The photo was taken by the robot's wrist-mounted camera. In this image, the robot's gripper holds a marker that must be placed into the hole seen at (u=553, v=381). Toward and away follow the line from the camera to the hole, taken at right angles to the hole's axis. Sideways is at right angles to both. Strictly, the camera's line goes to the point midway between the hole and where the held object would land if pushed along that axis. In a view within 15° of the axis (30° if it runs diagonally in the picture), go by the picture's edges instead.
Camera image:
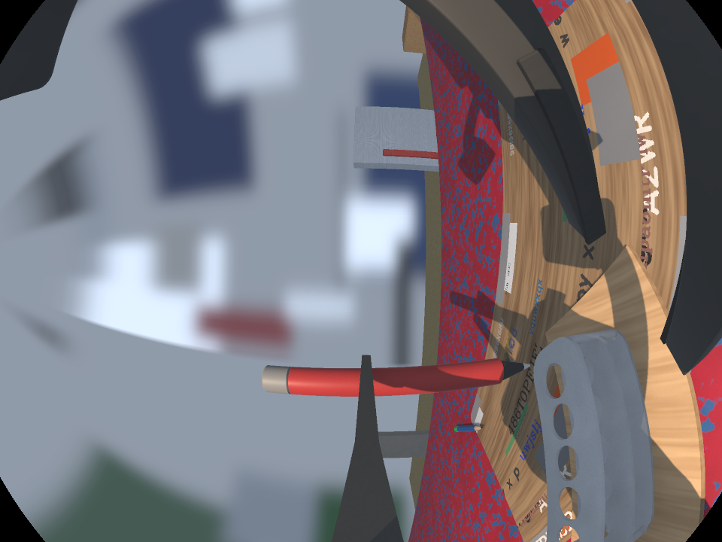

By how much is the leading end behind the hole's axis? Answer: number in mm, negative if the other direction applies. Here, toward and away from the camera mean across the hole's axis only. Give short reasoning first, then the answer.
Leading end at [529, 365], hole at [553, 381]
Gap along the axis ≈ 7.5 mm
Pushed straight in, it lands at [539, 363]
Its miss has a component of 13.0 px away from the viewer
Scale that way ≈ 1.05 px/mm
Offset = 13.0 / 1.05 = 12.4 mm
Final answer: 12.4
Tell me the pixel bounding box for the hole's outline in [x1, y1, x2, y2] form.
[543, 362, 565, 398]
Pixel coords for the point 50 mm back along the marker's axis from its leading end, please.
[449, 377]
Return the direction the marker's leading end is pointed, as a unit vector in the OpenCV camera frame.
[1.00, -0.02, 0.00]
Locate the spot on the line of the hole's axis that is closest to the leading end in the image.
[543, 383]
